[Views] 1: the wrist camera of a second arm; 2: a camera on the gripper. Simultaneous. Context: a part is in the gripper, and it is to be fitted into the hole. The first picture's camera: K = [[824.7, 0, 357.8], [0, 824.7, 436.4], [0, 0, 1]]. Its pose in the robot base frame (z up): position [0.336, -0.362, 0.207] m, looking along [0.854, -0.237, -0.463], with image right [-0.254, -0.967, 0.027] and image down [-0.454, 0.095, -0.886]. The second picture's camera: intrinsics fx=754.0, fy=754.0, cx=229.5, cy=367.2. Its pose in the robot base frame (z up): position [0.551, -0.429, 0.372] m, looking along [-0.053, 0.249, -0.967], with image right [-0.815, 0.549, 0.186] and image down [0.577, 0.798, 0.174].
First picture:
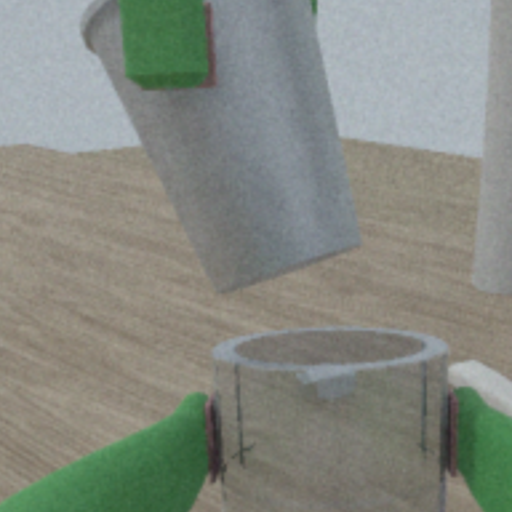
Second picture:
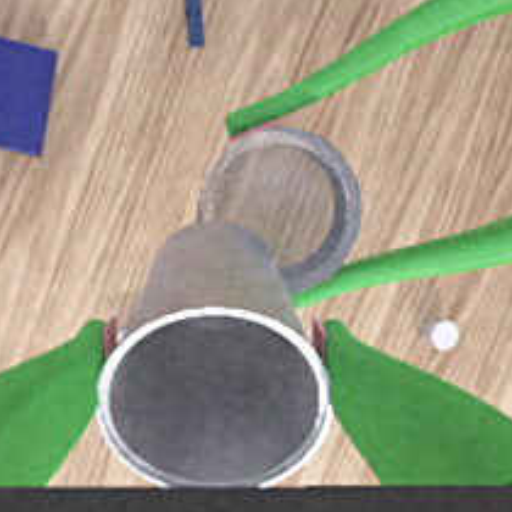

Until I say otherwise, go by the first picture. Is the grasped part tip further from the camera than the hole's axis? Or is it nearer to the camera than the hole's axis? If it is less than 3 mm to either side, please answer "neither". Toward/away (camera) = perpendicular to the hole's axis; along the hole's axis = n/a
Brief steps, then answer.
Tip at (289, 269), hole at (330, 345)
Gap along the axis ≈ 14.0 mm
Pushed straight in, it lands at (292, 327)
Its miss has a component of 18.7 px further from the camera
Scale that way ≈ 0.74 px/mm
Offset = 18.7 / 0.74 = 25.3 mm
Answer: Further
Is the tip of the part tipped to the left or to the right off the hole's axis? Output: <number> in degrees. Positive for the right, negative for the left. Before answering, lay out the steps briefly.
Tip at (289, 269)
50 mm back along its center line: (216, 59)
If it were straight, that would be at (281, 41)
The difference has a component of 67.5 px to the left
At about 4.44 px/mm, that's 67.5 / 4.44 = 15.2 mm
Its rear end leans asin(15.2 / 50) = 18° that way, so its tip points to the right
Answer: 18
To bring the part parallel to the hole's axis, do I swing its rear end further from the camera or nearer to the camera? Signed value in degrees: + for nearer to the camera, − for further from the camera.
7
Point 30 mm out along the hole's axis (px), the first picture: (327, 201)
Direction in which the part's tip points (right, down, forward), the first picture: [0.32, 0.93, 0.17]
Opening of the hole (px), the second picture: (280, 213)
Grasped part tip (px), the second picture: (214, 277)
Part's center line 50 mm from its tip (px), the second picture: (214, 376)
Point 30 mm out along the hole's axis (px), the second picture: (289, 222)
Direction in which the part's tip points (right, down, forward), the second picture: [-0.02, -0.57, 0.82]
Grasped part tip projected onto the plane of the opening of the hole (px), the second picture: (214, 270)
